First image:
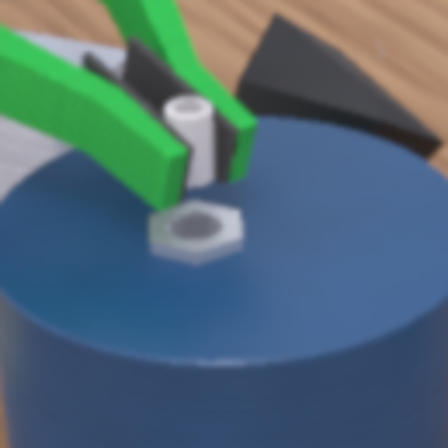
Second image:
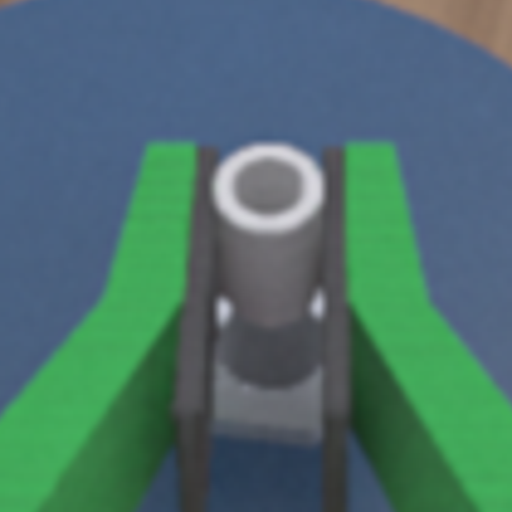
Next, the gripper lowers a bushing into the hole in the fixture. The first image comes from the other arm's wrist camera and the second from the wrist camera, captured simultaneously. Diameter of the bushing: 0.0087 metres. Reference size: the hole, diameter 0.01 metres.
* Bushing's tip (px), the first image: (191, 176)
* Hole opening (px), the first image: (195, 226)
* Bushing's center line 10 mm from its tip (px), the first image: (189, 127)
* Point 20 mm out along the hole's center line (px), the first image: (191, 131)
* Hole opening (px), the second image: (272, 340)
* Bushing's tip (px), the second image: (271, 282)
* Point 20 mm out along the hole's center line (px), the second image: (270, 212)
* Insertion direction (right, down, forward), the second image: [0.00, 0.60, 0.80]
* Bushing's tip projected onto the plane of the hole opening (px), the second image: (272, 347)
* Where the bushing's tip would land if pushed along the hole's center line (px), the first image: (193, 224)
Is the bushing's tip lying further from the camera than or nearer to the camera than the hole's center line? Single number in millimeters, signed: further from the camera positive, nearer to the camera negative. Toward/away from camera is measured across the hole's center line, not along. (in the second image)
-0.7
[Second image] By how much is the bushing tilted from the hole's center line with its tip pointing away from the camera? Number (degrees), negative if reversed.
0
